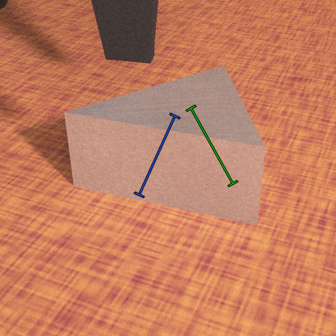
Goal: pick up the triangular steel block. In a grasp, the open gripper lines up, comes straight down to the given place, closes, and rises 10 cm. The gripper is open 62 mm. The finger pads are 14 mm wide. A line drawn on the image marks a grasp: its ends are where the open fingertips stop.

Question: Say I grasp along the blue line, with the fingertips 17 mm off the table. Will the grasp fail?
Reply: Yes.
